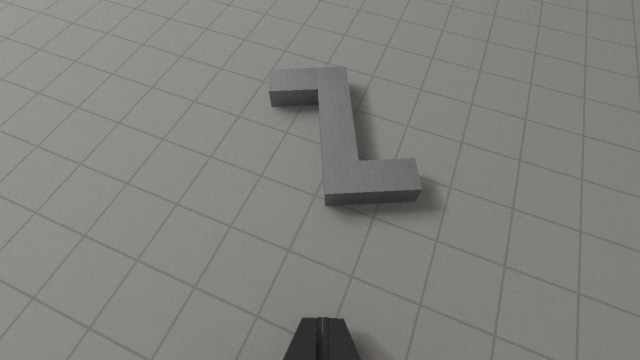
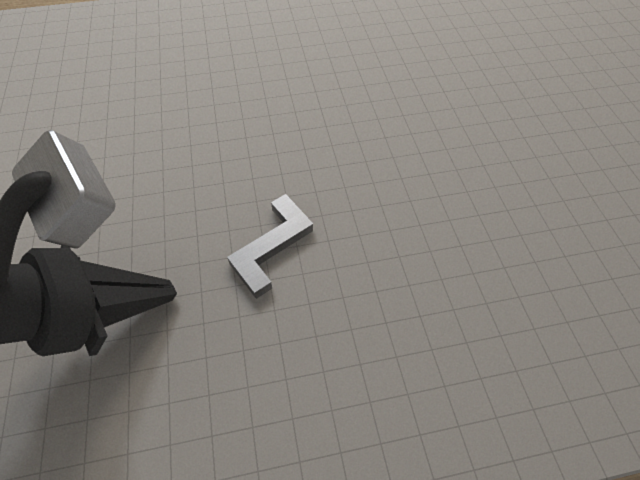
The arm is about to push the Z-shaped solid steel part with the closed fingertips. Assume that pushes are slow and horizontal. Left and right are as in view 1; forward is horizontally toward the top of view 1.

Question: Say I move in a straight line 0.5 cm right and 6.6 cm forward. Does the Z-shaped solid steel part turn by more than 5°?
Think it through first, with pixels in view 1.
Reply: The push goes from (322, 325) to (332, 177).
In view 1, it goes mostly up.
The center of mass is at (336, 130).
The push's line passes through the center of mass.
Pushing up, through the center of mass, slides it with almost no turn.
Answer: No.

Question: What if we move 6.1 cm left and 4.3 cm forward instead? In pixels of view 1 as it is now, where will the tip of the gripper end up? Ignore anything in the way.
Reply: (188, 221)

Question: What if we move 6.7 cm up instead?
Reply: (323, 285)

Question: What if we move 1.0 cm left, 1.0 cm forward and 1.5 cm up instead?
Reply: (294, 291)
